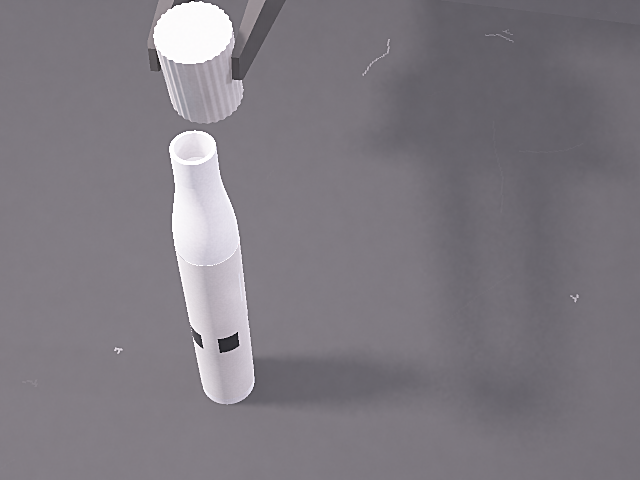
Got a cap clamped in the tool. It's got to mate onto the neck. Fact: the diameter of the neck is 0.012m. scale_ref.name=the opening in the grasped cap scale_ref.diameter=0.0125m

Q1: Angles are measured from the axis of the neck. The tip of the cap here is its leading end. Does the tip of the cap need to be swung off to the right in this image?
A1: No.

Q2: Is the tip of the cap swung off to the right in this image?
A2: Yes.

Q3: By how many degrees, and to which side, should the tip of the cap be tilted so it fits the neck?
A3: 4° to the left

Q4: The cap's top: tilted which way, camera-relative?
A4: Toward the camera.

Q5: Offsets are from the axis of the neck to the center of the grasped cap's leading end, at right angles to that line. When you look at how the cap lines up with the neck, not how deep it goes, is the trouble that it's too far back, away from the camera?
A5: No

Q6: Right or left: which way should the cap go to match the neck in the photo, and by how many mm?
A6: Left, 5.3 mm

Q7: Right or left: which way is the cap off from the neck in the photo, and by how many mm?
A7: Right, 5.3 mm
